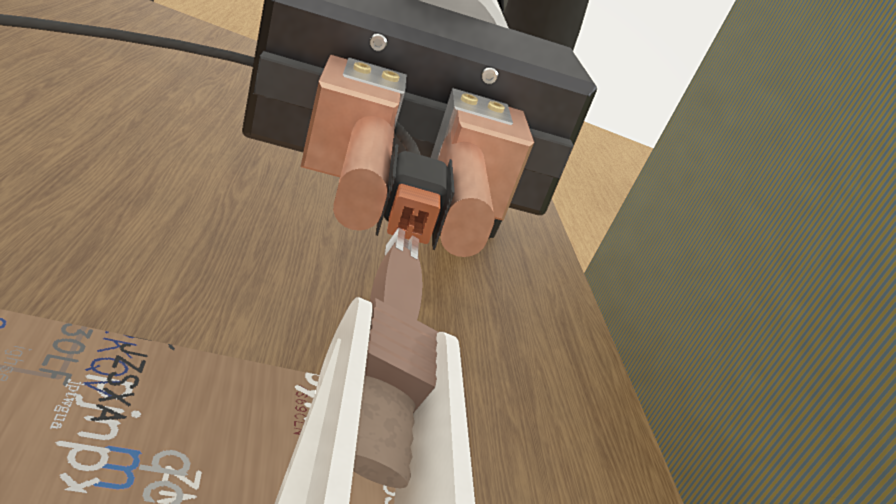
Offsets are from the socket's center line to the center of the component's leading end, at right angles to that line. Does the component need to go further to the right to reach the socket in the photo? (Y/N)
Y
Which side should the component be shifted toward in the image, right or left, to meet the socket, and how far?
Right, 2 mm
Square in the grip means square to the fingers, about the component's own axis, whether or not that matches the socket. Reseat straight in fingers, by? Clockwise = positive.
-7°
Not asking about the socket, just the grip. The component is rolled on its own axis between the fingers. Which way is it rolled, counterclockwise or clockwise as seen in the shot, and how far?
Clockwise, 7°
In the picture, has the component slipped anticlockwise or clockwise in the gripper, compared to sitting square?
clockwise
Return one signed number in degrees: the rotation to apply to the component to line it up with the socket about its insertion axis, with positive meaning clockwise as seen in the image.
-17
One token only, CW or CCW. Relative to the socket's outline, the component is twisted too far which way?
CW
